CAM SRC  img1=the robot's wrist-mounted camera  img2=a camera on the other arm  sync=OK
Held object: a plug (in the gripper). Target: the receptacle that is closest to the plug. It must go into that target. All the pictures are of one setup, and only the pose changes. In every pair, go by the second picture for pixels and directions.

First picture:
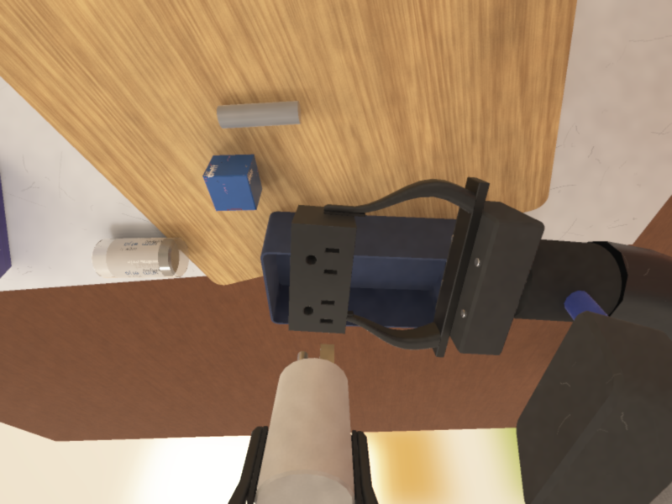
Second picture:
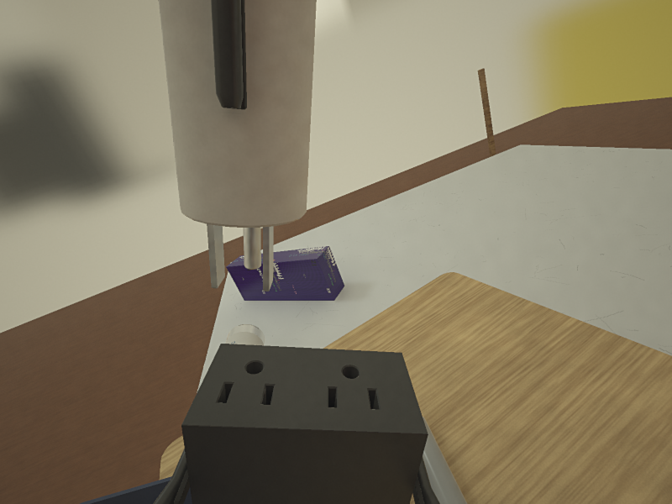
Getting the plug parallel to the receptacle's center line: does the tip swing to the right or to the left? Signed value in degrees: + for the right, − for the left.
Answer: 0
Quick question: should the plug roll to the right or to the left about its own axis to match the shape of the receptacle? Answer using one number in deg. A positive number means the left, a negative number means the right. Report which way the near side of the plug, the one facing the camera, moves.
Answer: 0
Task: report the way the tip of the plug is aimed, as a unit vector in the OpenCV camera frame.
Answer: [-0.08, 0.92, 0.38]

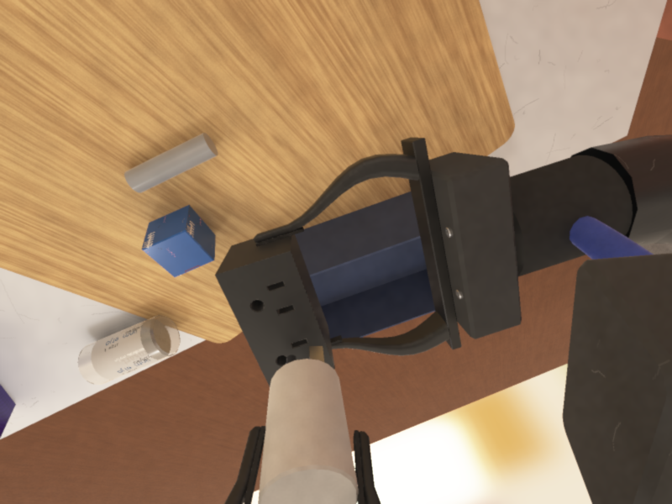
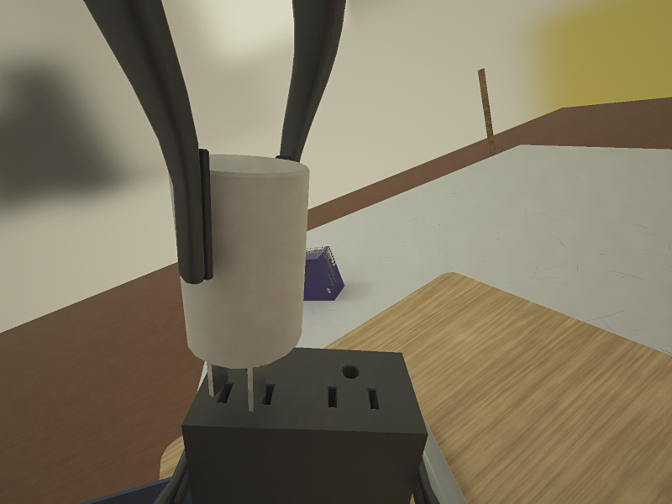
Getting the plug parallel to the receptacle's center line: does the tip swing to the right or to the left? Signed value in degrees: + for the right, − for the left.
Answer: 0
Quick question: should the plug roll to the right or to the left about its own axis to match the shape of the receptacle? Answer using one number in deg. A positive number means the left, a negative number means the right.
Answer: -21
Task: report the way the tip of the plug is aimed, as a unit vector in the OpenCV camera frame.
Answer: [-0.08, 0.92, 0.38]

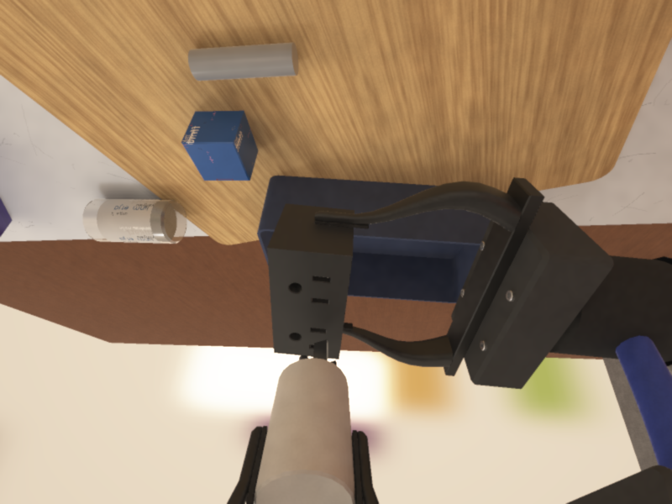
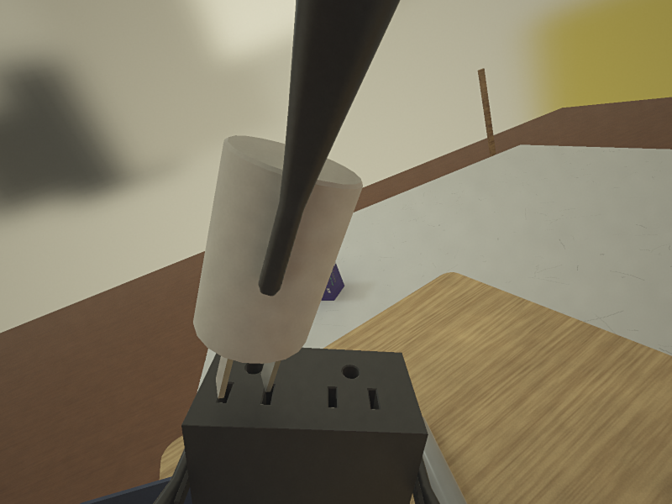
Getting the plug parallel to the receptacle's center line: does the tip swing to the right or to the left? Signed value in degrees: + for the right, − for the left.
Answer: 12
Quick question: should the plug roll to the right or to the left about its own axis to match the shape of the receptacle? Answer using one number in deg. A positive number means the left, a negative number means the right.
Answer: 23
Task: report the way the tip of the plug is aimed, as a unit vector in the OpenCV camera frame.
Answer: [-0.31, 0.86, 0.41]

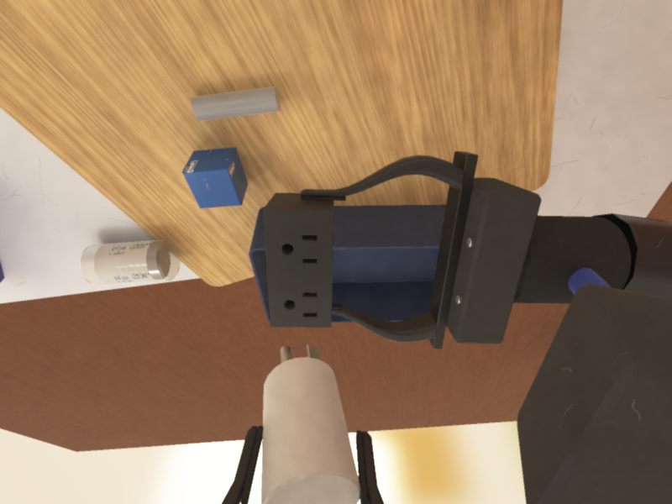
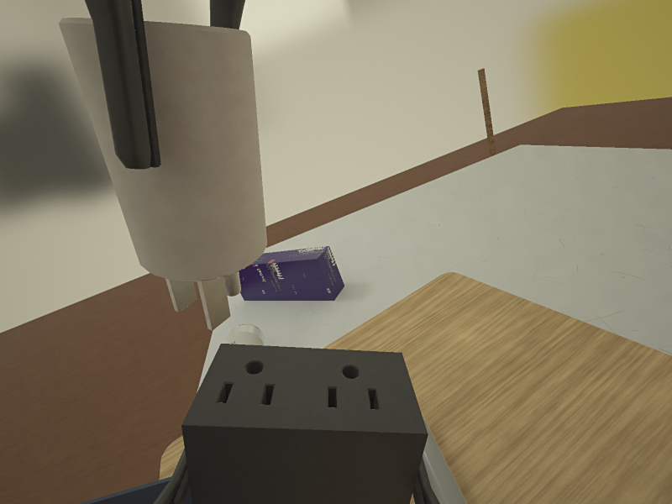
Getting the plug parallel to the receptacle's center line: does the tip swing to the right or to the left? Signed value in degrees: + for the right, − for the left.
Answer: -5
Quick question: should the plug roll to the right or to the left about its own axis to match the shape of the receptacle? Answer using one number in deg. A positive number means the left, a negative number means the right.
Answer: -30
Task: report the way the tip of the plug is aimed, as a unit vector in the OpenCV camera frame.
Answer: [-0.05, 0.85, 0.53]
